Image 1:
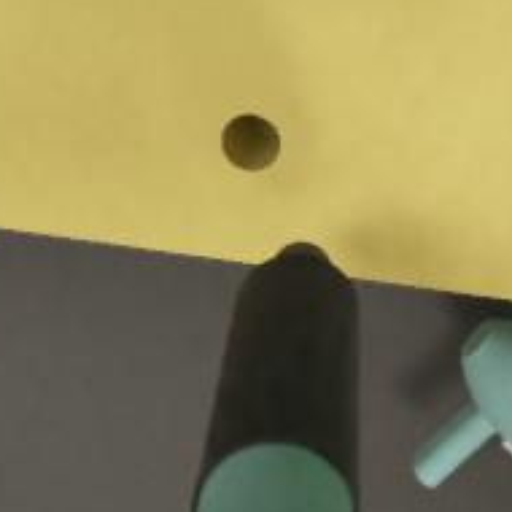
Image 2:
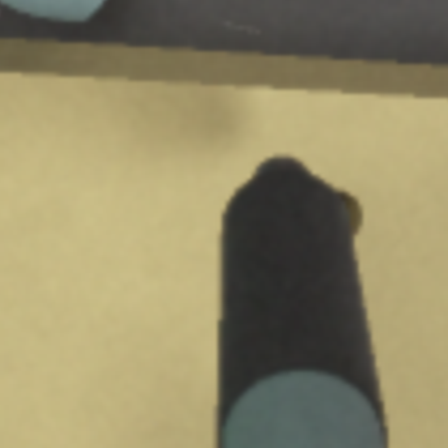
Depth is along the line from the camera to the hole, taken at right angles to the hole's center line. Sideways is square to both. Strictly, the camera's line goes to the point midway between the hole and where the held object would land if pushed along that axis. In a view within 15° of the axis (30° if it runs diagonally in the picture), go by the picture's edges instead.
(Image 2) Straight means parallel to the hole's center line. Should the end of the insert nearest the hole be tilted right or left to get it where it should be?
left
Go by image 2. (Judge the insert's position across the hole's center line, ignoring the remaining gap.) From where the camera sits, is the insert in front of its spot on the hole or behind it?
in front
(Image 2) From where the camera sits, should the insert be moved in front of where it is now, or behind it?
behind
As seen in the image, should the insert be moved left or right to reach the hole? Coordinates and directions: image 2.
Right
